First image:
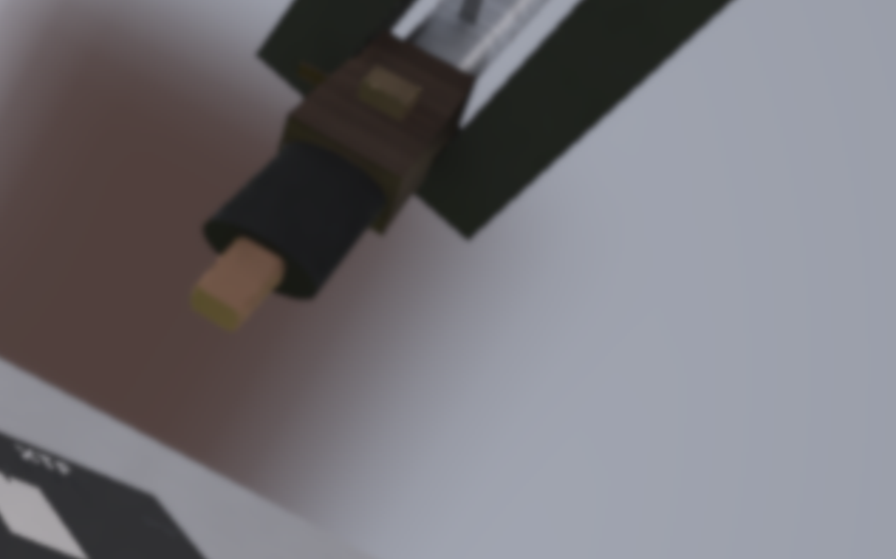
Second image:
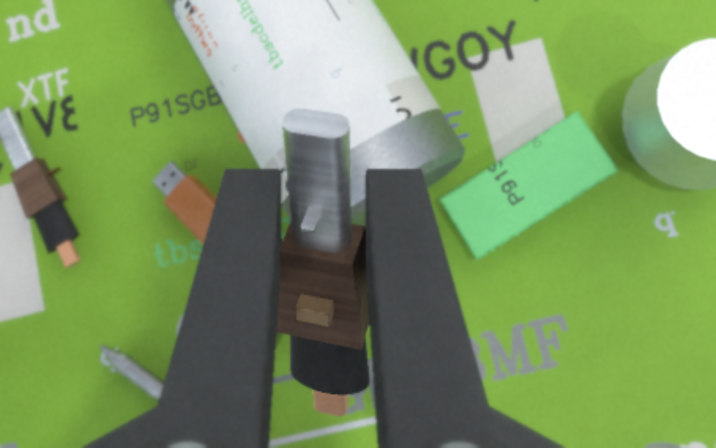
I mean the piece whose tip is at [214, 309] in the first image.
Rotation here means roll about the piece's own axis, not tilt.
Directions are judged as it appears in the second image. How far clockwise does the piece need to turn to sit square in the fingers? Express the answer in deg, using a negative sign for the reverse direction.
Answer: -15

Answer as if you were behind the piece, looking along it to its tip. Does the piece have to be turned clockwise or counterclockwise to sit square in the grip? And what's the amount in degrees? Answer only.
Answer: counterclockwise, 15 deg

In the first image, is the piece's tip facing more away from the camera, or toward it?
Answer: toward

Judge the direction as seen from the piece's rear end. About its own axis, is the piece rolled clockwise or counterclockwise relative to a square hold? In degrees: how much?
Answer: clockwise, 15 deg
